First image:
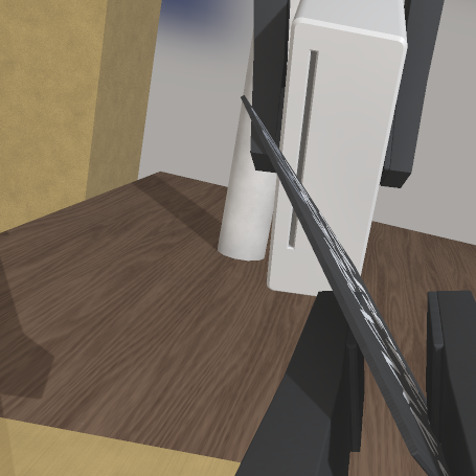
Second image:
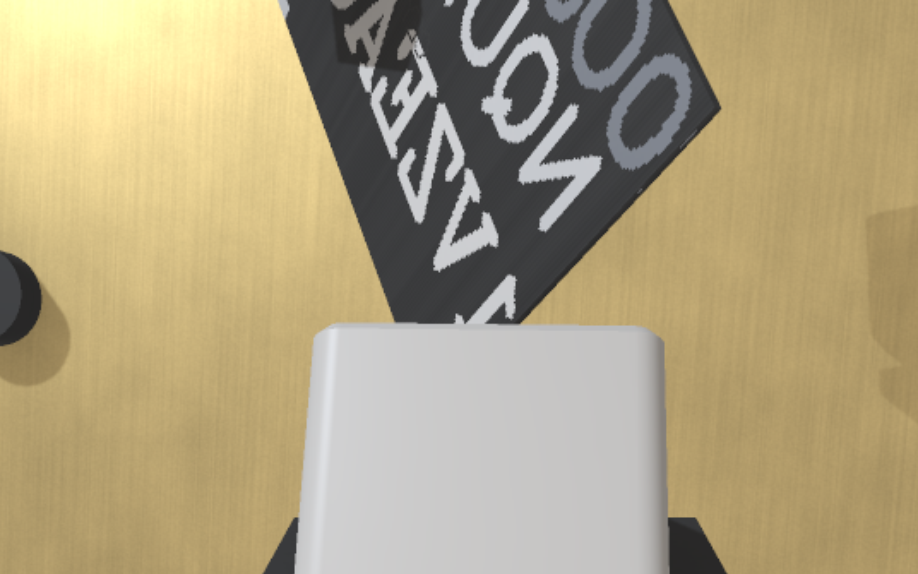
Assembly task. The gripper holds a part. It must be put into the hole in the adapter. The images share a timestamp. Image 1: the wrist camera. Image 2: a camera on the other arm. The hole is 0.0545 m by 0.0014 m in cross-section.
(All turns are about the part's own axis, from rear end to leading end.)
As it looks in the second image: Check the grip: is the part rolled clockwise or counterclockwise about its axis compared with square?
Clockwise
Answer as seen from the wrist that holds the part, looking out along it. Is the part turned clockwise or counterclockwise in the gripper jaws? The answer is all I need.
Counterclockwise
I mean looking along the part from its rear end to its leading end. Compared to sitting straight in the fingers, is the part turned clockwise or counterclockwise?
Counterclockwise
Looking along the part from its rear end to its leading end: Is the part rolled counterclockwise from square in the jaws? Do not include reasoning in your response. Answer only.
Yes
